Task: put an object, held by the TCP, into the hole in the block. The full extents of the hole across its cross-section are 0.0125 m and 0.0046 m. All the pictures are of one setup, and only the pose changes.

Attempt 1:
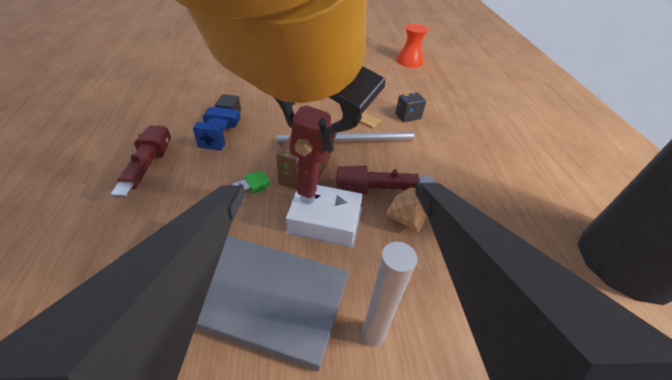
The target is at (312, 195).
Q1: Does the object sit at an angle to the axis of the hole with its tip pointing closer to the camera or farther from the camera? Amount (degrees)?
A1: 3 degrees farther
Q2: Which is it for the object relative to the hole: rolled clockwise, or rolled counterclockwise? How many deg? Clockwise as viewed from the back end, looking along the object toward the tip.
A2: 8 degrees clockwise

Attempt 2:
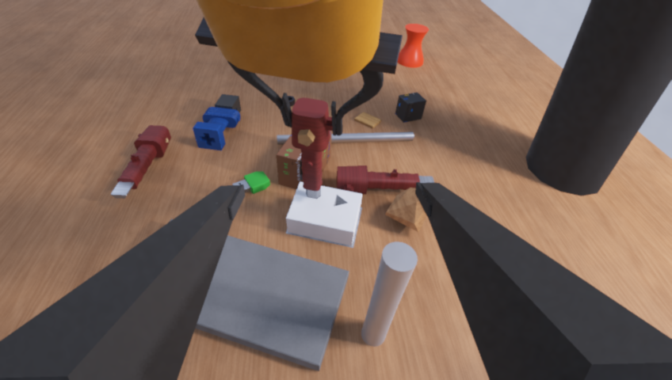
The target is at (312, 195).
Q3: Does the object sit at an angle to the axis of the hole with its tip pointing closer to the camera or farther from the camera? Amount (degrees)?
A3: 0 degrees
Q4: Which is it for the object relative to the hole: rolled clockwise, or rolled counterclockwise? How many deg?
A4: 0 degrees

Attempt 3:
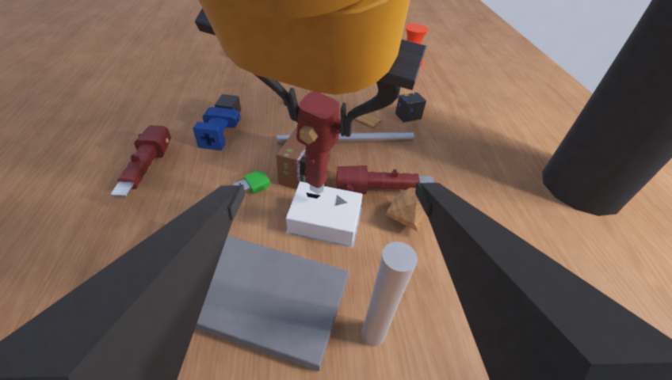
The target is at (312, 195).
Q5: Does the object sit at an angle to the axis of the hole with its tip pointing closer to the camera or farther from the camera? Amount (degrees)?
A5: 5 degrees farther
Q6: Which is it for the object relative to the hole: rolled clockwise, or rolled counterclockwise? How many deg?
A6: 16 degrees clockwise

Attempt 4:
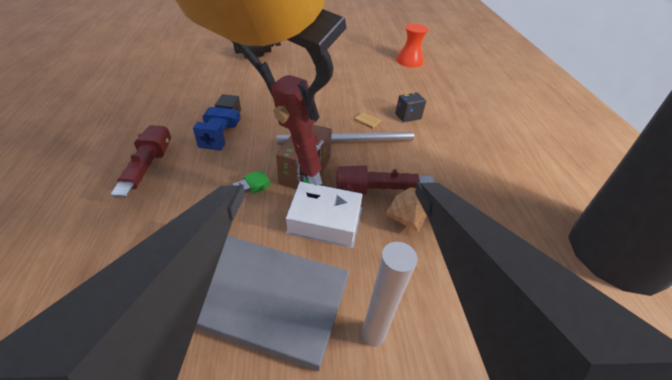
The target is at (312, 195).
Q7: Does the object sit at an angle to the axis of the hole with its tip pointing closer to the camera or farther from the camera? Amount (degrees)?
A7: 3 degrees closer
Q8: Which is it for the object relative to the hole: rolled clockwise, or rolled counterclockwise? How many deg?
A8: 25 degrees clockwise

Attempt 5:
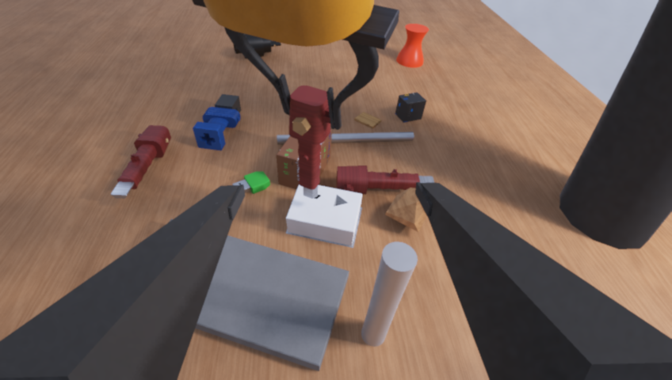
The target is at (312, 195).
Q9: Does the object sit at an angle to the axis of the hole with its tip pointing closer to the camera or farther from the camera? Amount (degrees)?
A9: 3 degrees closer
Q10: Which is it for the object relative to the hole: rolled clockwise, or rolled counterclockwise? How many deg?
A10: 11 degrees clockwise

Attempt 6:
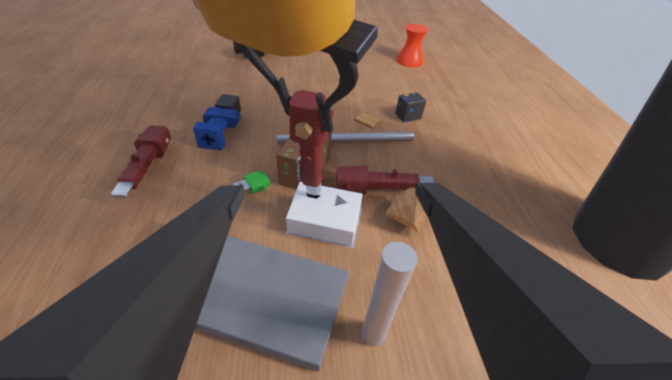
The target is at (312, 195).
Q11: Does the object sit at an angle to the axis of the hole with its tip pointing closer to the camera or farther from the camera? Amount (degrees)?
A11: 1 degree closer
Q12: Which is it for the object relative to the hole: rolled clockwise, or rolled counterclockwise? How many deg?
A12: 1 degree clockwise

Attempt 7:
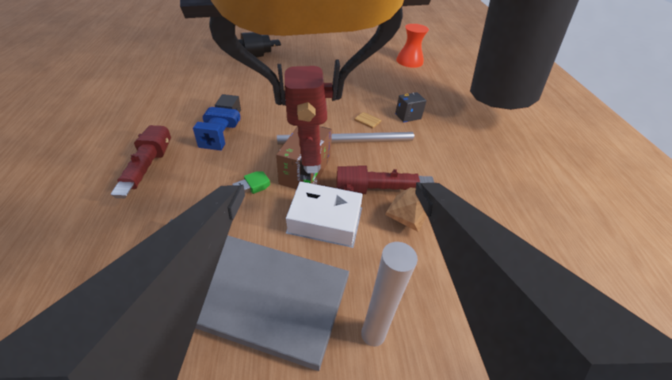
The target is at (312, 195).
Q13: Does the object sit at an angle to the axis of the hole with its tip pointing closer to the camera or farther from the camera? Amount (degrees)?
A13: 7 degrees farther
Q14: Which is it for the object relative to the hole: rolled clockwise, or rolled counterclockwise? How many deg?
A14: 16 degrees counterclockwise

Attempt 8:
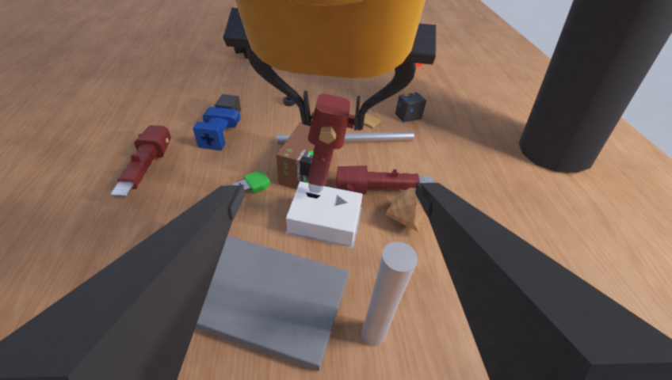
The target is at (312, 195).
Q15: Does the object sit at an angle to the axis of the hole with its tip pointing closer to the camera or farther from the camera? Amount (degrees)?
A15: 3 degrees farther
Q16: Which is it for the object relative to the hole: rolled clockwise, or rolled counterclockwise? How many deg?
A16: 6 degrees counterclockwise
